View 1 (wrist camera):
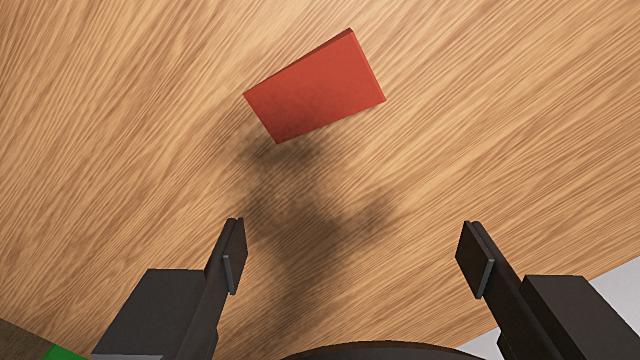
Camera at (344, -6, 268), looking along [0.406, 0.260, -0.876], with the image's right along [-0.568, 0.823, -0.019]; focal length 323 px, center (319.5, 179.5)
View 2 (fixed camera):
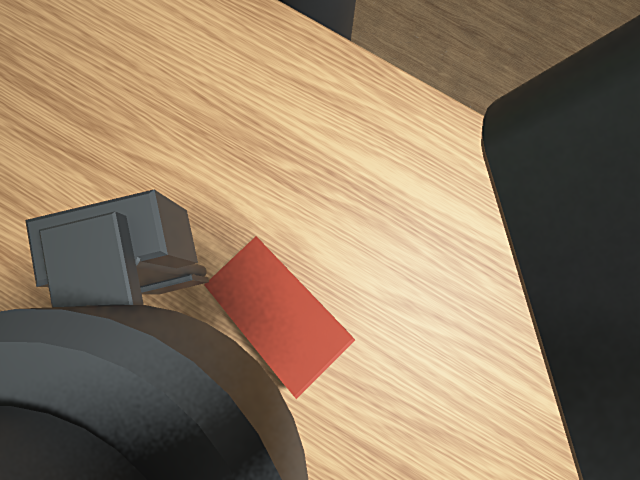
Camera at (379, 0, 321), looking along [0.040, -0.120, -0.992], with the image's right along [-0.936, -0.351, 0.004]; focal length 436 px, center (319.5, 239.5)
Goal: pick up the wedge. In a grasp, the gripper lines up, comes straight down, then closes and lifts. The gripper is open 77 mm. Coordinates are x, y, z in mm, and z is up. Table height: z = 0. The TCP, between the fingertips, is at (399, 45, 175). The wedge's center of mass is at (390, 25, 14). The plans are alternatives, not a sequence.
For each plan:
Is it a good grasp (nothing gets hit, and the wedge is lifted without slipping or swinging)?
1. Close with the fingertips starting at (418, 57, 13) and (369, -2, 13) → Yes.
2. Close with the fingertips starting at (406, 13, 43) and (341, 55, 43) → No.
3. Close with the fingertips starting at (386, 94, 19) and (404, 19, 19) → No.
